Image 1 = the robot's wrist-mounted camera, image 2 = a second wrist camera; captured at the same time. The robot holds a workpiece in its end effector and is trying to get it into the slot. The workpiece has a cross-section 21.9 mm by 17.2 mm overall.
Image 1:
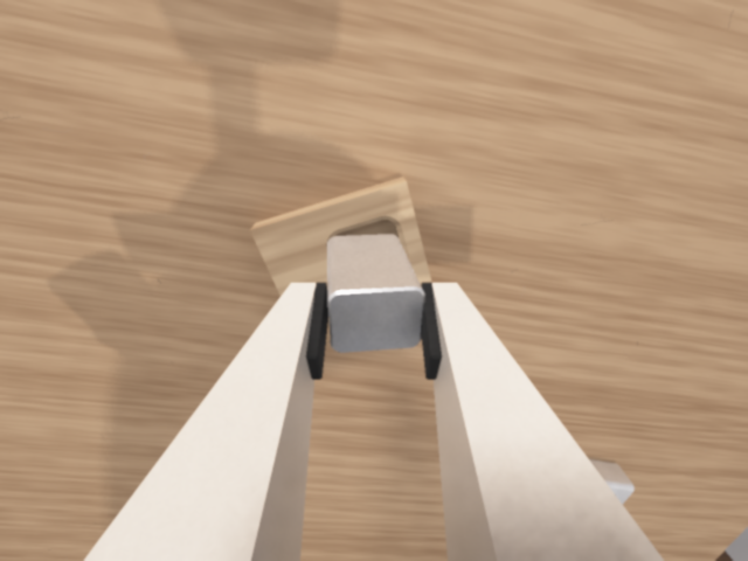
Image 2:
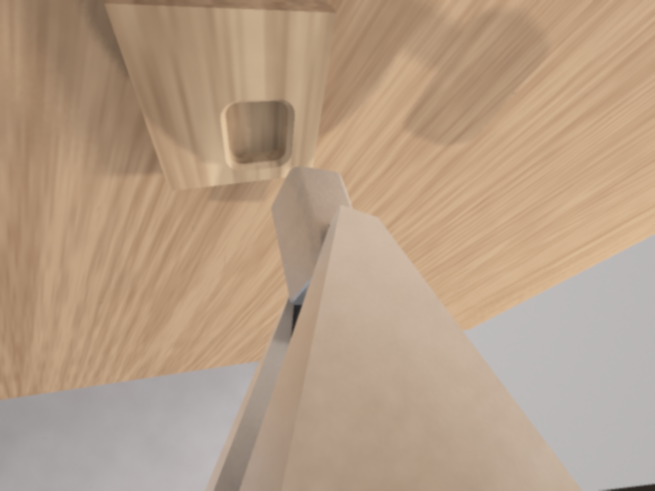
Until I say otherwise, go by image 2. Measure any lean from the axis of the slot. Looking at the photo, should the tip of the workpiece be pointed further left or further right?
It should be pointed further left.

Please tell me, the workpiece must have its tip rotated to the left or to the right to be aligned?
To the left.

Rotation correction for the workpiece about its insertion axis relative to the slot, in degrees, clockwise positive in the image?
-17

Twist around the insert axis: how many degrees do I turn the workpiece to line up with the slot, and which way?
17°, counterclockwise

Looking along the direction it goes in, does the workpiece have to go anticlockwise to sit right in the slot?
Yes

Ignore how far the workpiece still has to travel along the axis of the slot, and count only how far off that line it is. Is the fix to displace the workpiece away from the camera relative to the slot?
No

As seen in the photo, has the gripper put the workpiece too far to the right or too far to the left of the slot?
It has put it too far to the right.

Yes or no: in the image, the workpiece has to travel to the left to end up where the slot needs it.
Yes

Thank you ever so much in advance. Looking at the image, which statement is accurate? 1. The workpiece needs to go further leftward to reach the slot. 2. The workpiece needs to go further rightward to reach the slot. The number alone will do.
1
